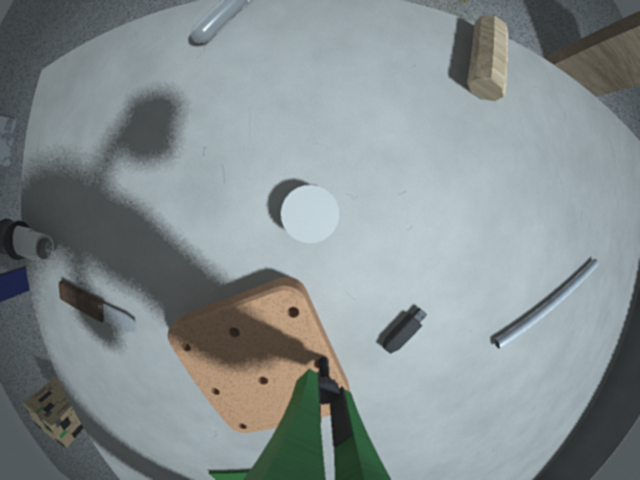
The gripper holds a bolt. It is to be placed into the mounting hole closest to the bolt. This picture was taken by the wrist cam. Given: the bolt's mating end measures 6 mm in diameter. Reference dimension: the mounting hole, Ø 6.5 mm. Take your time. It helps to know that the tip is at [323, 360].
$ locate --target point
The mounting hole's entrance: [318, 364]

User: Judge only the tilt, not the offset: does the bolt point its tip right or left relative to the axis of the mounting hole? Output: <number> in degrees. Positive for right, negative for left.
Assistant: 2
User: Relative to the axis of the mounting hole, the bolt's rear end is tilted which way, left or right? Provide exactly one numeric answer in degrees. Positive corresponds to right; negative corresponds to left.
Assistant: -2
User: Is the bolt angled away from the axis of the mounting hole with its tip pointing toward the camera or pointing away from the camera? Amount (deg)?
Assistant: 0 degrees
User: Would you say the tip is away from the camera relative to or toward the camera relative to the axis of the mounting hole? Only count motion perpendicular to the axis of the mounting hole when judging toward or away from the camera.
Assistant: toward
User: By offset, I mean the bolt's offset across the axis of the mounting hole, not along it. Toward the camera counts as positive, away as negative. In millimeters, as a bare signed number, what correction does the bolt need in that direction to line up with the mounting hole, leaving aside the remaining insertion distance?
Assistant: -3.3
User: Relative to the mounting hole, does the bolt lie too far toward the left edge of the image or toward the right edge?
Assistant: It lies too far toward the right edge.
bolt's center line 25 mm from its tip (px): [324, 388]
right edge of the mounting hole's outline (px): [324, 363]
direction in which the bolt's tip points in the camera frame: [0.03, -0.15, 0.99]
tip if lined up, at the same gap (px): [319, 365]
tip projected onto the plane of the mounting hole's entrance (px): [323, 359]
